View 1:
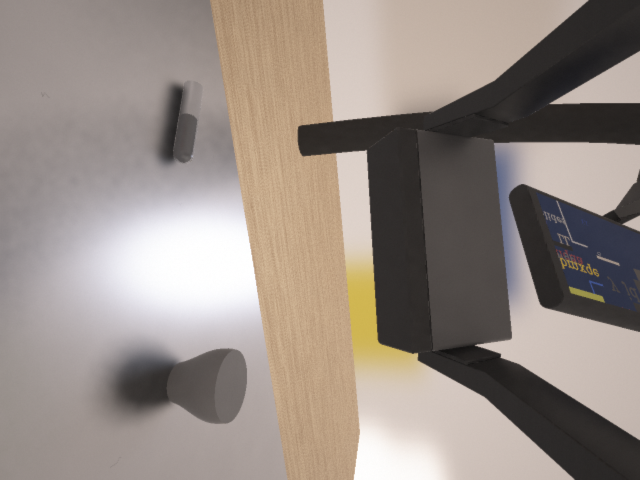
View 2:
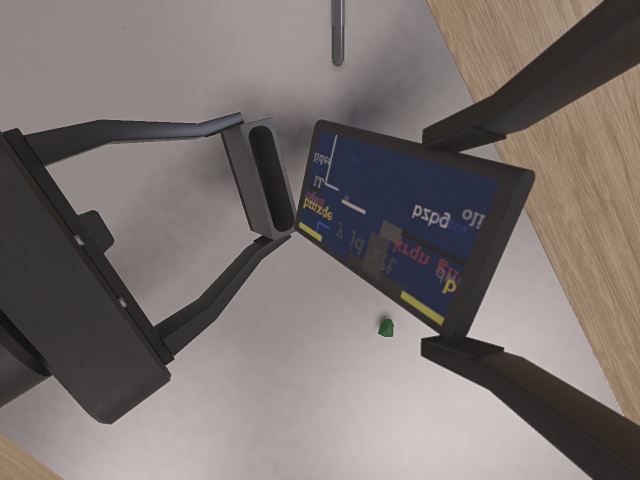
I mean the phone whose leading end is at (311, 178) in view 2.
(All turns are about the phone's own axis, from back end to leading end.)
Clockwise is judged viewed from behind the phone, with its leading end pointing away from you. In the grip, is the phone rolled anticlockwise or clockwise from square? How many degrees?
anticlockwise, 2 degrees

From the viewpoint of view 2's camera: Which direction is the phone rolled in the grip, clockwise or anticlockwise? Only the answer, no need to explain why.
anticlockwise
